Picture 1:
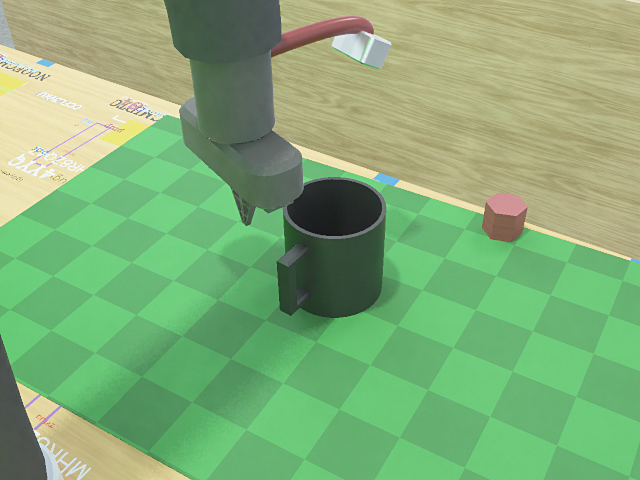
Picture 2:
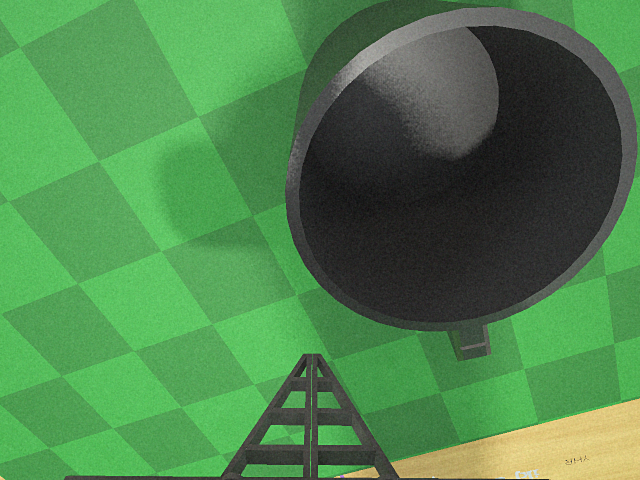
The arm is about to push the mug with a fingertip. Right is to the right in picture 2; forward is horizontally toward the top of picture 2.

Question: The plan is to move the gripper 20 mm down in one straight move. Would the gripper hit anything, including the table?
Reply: No

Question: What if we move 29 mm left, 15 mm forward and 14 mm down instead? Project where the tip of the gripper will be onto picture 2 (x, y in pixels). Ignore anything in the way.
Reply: (231, 298)

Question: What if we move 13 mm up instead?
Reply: (311, 387)

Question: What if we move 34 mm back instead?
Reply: (312, 424)

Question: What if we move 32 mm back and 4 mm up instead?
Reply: (312, 427)

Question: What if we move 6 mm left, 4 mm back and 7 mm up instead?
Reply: (293, 381)

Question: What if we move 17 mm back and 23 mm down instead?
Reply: (313, 348)

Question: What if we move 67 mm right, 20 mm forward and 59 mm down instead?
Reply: (465, 227)

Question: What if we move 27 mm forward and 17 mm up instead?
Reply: (310, 331)
